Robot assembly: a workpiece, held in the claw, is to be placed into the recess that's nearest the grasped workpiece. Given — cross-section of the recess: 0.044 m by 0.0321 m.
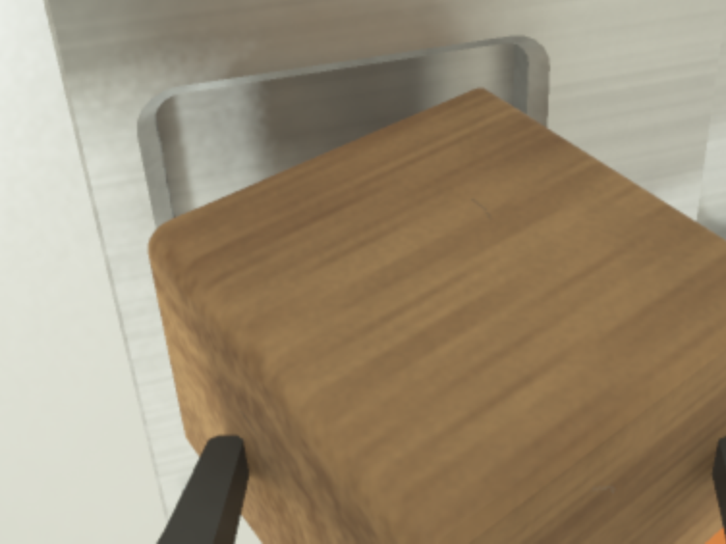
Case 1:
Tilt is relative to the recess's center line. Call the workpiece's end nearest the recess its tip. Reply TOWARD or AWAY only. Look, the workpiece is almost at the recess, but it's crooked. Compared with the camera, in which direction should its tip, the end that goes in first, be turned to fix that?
AWAY
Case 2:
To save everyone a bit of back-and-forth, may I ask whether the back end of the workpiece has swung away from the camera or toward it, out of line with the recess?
Away
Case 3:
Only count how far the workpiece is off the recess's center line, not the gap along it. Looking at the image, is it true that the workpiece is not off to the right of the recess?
Yes
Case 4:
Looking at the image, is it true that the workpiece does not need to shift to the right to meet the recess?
No
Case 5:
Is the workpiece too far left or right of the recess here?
left
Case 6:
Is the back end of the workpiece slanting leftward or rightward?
It slants rightward.
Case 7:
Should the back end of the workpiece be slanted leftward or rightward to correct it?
It should be slanted leftward.
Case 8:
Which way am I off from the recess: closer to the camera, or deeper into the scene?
Deeper into the scene.
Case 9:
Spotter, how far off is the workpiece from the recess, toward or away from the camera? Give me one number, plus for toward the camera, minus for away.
-1 mm
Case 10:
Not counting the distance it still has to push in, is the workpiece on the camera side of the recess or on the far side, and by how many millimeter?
On the far side, 1 mm.
